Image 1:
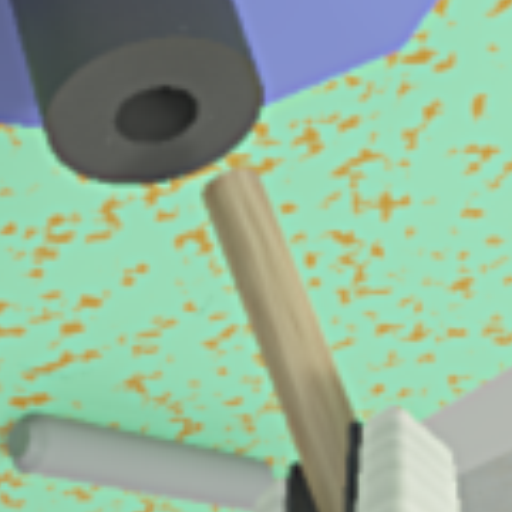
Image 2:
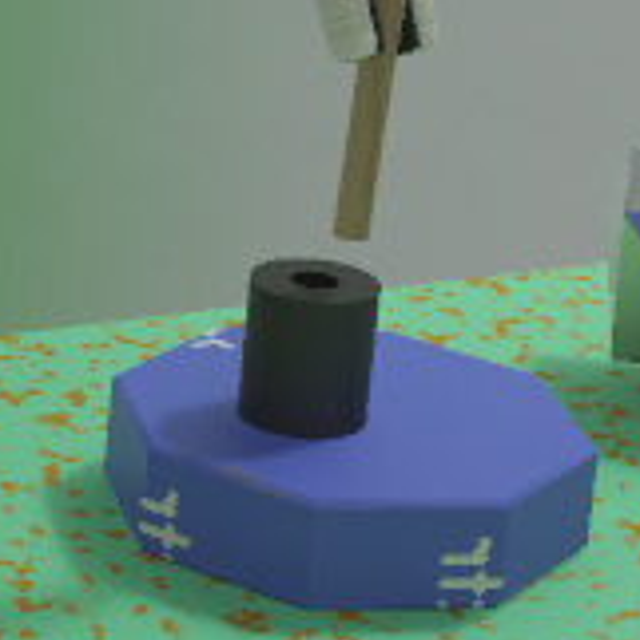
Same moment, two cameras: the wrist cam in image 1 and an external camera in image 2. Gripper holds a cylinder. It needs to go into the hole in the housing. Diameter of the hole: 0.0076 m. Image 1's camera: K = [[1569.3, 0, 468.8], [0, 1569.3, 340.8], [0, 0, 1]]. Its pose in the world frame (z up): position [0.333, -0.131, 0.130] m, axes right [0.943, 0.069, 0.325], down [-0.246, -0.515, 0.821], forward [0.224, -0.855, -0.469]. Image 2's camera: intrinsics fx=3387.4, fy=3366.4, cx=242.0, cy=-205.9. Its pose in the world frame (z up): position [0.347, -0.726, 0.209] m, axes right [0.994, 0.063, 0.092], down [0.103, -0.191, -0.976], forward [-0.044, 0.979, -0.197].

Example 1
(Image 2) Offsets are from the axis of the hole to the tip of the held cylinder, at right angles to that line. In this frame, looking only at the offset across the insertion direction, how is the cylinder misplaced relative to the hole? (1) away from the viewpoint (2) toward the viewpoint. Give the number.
2

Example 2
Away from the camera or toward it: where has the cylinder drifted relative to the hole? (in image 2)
Toward it

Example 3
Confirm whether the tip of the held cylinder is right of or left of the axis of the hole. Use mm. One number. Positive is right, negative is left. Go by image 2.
5

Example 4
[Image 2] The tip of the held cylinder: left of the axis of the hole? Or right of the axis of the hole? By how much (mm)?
right, 5 mm

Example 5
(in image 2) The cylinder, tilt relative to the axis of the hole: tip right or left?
left

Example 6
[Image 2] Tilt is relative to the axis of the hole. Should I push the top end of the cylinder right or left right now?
Left
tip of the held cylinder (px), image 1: (231, 188)
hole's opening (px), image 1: (156, 115)
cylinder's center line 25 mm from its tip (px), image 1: (323, 425)
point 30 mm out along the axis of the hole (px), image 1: (243, 398)
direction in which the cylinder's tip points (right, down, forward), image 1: [-0.37, -0.81, 0.46]
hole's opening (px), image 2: (315, 280)
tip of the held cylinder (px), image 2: (350, 235)
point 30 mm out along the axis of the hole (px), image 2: (335, 89)
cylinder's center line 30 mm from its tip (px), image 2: (379, 43)
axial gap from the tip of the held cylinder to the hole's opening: 8 mm
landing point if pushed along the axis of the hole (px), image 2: (345, 287)
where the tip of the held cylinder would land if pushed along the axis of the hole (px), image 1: (208, 117)
